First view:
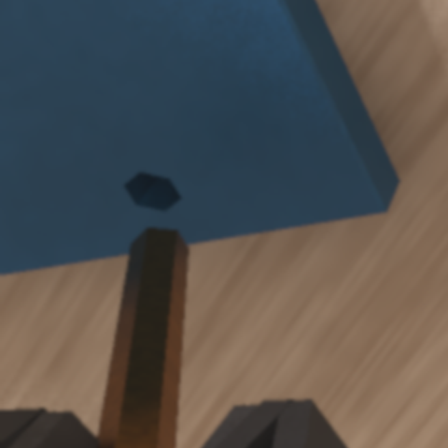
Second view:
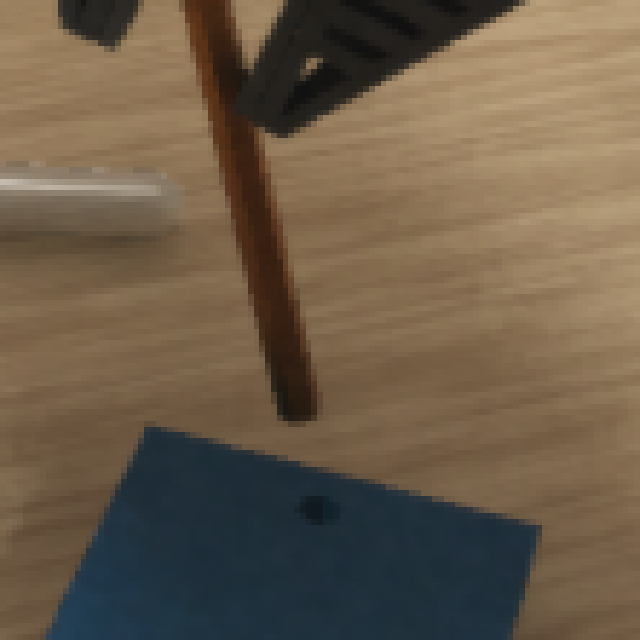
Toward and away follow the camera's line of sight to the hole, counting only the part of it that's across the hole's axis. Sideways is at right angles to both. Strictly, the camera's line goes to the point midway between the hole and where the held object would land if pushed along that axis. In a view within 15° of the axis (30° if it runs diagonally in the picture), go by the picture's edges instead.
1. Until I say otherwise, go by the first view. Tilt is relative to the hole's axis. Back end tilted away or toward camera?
toward
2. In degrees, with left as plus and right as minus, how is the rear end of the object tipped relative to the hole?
-8.6°
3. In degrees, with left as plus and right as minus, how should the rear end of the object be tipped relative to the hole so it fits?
+8.6°
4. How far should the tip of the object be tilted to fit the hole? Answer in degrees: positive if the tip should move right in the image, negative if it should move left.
+8.6°
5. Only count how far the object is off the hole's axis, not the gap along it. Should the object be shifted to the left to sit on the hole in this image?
Yes
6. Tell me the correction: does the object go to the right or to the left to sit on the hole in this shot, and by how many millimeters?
To the left, 3 millimeters
